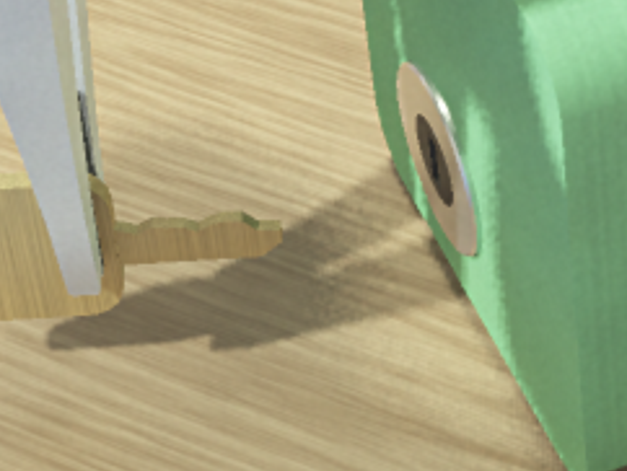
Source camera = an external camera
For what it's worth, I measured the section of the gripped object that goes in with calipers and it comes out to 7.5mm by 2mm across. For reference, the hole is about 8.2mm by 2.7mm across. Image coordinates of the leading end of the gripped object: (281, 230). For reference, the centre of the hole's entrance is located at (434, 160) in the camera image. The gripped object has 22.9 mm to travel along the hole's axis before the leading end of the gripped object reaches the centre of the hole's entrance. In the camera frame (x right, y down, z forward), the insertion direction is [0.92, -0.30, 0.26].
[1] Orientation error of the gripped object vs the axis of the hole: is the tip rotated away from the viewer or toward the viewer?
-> Toward
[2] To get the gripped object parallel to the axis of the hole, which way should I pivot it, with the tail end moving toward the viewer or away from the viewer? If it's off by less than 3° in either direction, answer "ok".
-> Toward
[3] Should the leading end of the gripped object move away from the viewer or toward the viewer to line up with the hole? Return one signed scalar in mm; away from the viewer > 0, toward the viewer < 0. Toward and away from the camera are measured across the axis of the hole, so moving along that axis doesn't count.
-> -2.0
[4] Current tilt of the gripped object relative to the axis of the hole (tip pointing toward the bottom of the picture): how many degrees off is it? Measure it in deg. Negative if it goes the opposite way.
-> 16
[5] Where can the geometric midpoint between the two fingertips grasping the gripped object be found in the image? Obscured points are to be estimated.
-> (89, 260)
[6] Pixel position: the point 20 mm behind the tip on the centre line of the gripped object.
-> (135, 239)
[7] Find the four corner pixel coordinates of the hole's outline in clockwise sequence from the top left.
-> (428, 132), (435, 145), (440, 187), (433, 174)
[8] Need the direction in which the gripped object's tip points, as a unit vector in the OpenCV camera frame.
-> [1.00, -0.06, 0.00]
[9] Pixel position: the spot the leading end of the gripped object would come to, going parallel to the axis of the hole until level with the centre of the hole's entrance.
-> (436, 176)
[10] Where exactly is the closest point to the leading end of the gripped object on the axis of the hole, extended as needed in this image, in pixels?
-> (278, 214)
